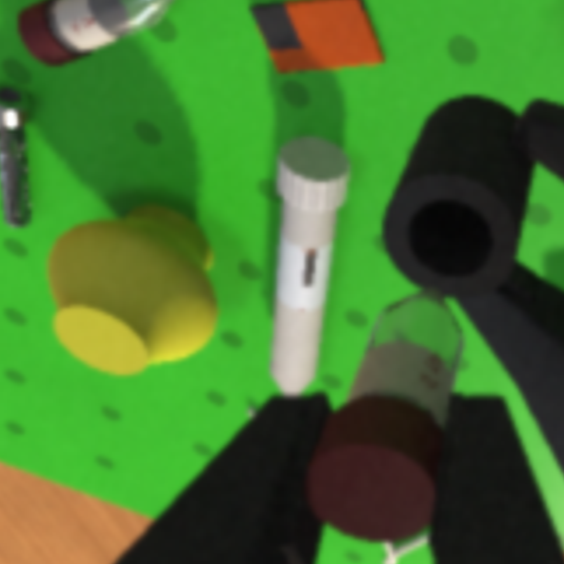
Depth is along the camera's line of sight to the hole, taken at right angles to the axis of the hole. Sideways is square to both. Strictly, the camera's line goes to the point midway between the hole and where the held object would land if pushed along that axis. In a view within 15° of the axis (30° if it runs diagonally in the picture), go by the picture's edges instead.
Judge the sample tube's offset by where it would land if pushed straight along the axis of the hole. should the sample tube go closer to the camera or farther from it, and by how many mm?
farther from the camera, 3.0 mm
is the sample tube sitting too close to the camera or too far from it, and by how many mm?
too close to the camera, 3.0 mm
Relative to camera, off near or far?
Near
